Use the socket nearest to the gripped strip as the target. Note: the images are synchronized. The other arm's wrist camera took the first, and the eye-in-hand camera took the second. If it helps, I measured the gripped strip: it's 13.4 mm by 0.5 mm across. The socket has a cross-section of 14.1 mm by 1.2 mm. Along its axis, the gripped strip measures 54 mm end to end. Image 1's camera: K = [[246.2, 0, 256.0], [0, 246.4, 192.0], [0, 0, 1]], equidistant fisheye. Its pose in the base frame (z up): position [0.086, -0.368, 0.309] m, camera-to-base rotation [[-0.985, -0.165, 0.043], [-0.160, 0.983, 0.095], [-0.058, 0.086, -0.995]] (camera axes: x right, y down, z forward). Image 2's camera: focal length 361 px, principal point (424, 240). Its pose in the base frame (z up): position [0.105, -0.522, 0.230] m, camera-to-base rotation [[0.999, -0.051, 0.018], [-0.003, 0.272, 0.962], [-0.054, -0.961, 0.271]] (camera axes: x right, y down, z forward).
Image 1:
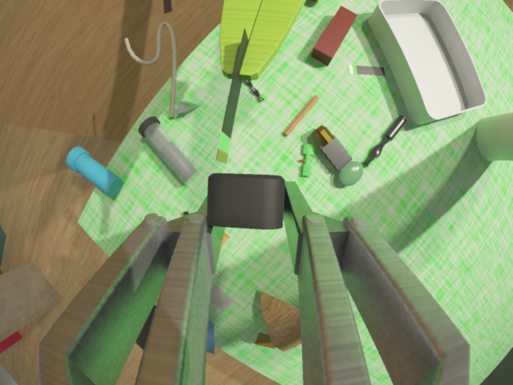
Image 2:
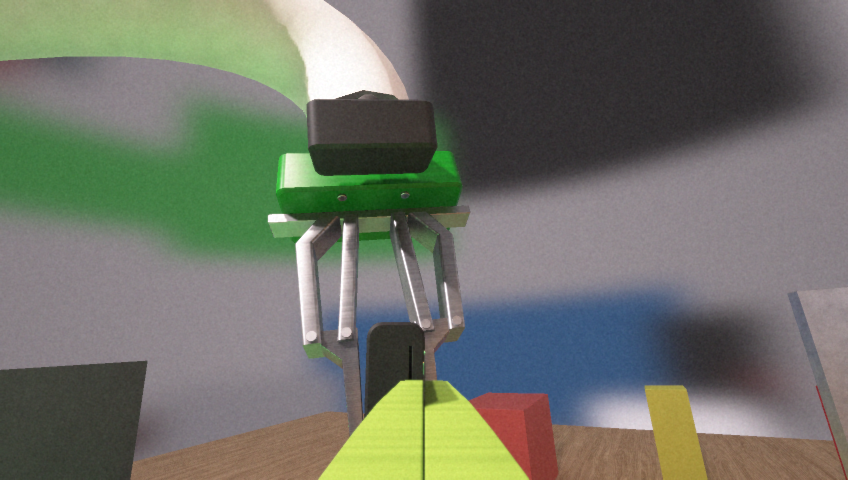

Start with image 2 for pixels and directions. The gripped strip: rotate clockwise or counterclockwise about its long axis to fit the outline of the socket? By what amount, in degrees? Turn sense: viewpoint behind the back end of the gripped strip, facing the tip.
counterclockwise, 1°
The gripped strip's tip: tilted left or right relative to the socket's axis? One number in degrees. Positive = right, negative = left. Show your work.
Tip at (424, 367)
50 mm back along its center line: (424, 393)
If it were straight, that would be at (448, 391)
The difference has a component of 24.0 px left
At about 3.69 px/mm, that's 24.0 / 3.69 = 6.5 mm
Its back end leans asin(6.5 / 50) = 7° that way, so its tip points right
Answer: 7
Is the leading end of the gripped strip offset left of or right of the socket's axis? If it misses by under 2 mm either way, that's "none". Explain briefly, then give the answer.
Tip at (424, 367), socket at (410, 363)
Gap along the axis ≈ 4.9 mm
Pushed straight in, it lands at (422, 366)
Its miss has a component of 12.1 px right
Scale that way ≈ 2.4 px/mm
Offset = 12.1 / 2.4 = 5.0 mm
Answer: right
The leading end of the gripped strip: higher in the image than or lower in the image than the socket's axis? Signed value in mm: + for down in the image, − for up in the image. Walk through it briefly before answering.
Tip at (424, 367), socket at (410, 363)
Gap along the axis ≈ 4.9 mm
Pushed straight in, it lands at (422, 366)
Its miss has a component of 2.6 px down in the image
Scale that way ≈ 2.54 px/mm
Offset = 2.6 / 2.54 = 1.0 mm
Answer: 1.0
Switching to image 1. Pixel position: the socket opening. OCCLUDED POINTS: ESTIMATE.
(233, 175)
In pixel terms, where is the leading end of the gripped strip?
(221, 162)
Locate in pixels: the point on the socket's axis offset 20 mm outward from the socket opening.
(236, 121)
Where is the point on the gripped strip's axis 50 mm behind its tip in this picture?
(245, 44)
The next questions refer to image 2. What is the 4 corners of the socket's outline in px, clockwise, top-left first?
(409, 346), (412, 346), (411, 381), (408, 382)
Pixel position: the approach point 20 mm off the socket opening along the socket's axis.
(415, 370)
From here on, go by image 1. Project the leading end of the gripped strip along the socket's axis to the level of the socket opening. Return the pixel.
(220, 175)
